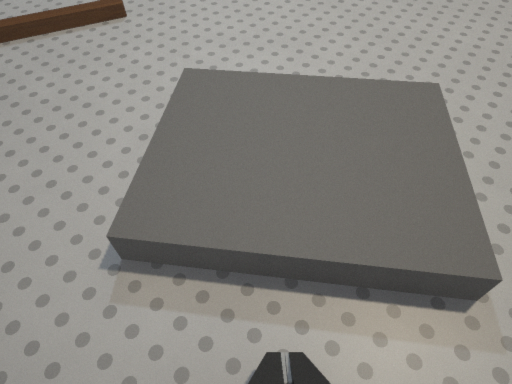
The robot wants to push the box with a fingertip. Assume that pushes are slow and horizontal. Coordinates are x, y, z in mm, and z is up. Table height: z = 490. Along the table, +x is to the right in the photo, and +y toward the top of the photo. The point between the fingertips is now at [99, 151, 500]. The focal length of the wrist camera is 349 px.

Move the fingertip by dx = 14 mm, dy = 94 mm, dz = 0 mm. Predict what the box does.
It slides along with almost no turn.

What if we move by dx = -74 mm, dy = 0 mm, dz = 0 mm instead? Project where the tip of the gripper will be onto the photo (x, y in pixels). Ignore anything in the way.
[126, 363]

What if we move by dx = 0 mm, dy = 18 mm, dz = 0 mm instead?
[282, 324]

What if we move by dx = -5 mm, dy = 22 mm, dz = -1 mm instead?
[272, 316]

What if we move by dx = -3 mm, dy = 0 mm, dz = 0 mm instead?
[277, 362]

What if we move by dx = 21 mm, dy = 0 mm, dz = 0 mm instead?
[330, 362]

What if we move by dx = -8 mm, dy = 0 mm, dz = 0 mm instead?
[267, 362]

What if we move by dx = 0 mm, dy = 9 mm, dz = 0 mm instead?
[283, 342]
